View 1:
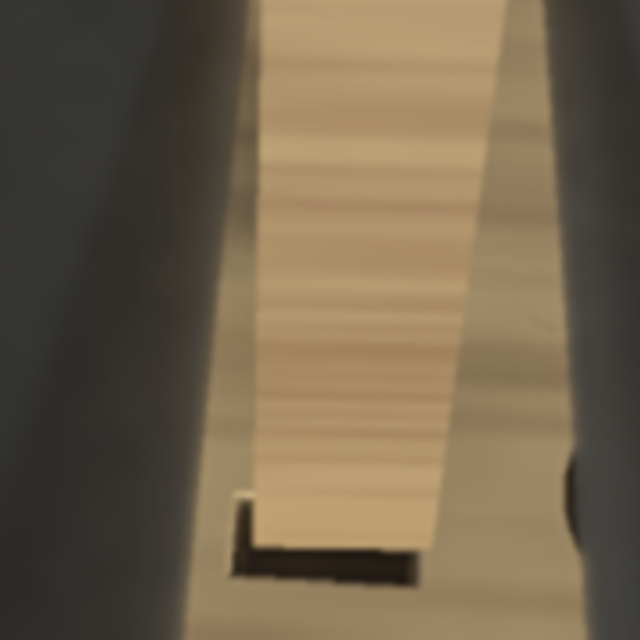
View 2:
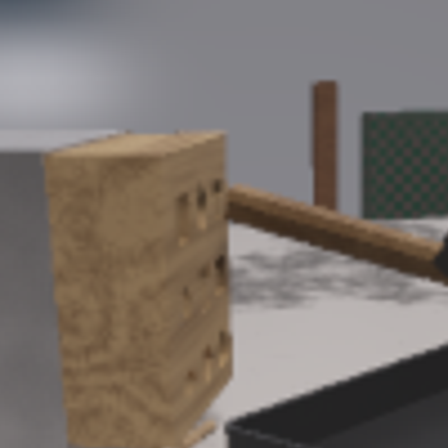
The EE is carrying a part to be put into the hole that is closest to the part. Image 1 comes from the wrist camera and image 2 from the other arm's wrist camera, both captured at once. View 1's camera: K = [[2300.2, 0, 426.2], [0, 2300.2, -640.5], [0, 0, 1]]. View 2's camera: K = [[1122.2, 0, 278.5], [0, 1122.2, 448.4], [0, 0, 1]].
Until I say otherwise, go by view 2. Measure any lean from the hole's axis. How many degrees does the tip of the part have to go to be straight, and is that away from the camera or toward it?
2°, away from the camera
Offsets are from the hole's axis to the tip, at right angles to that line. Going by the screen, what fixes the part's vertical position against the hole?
Bring it higher
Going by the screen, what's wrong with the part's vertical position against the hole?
It's low
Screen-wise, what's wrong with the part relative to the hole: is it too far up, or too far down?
It's too far down on the screen.
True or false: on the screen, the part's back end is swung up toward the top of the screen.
False
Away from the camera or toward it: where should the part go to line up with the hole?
Away from it
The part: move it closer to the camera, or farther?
Farther
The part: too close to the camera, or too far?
Too close
